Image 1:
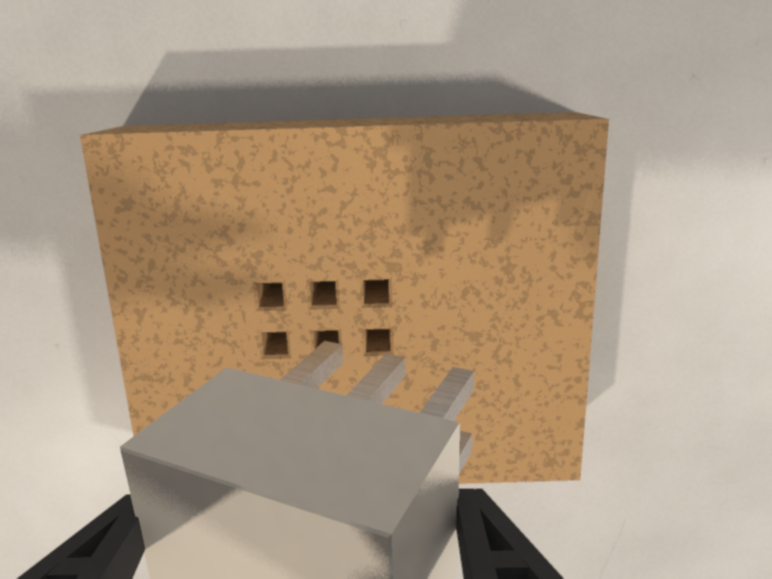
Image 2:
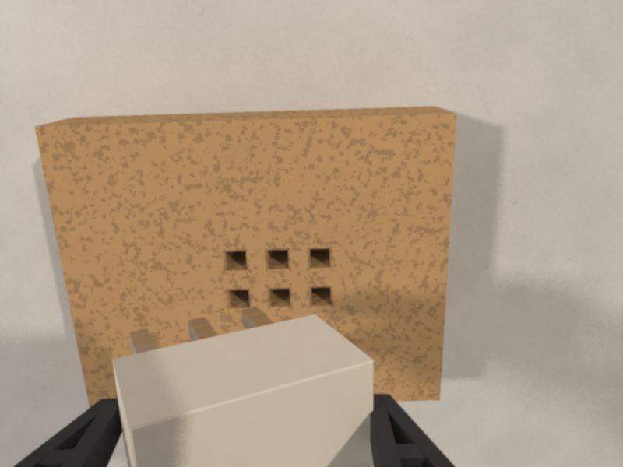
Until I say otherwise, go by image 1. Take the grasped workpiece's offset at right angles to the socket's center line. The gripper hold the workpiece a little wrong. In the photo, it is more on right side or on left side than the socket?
Right side
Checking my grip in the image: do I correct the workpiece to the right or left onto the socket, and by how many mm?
Left, 15.5 mm
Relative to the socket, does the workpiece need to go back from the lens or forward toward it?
Back from the lens, 2.1 mm.
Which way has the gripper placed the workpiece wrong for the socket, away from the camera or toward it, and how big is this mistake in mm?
Toward the camera, 2.1 mm.
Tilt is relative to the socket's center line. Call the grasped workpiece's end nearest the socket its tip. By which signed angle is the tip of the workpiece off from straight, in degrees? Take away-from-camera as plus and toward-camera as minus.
-8°
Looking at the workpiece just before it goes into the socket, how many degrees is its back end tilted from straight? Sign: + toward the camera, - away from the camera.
-8°
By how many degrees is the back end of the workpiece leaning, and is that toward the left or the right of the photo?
25°, toward the left.
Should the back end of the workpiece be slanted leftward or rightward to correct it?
It should be slanted rightward.
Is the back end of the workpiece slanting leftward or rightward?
It slants leftward.
